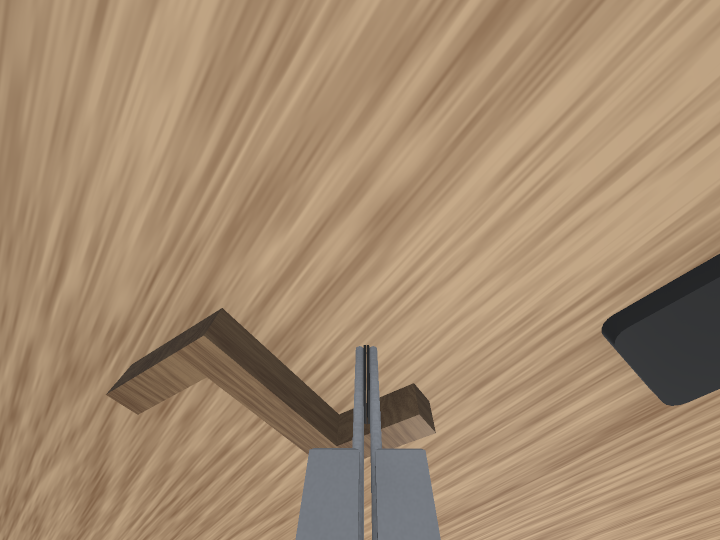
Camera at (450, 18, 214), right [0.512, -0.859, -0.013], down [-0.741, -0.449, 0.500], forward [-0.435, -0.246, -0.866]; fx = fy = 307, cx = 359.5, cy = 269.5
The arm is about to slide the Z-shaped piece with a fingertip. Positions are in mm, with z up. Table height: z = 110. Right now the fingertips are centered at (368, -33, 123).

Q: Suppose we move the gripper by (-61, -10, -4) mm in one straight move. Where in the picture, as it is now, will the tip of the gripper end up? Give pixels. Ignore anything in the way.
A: (322, 435)

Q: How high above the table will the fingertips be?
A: 9 mm

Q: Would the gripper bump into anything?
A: Yes

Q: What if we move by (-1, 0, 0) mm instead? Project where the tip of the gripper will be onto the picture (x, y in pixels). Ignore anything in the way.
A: (365, 363)

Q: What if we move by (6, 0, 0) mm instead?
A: (373, 353)
